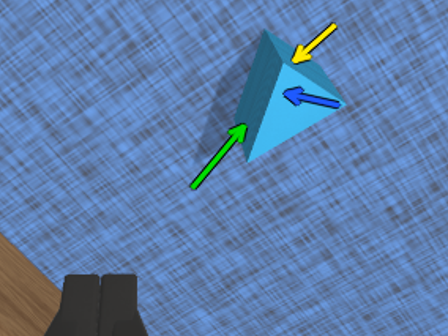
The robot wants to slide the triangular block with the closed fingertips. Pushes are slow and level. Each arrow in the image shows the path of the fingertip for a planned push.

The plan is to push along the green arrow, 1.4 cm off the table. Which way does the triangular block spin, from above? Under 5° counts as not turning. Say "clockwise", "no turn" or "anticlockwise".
no turn
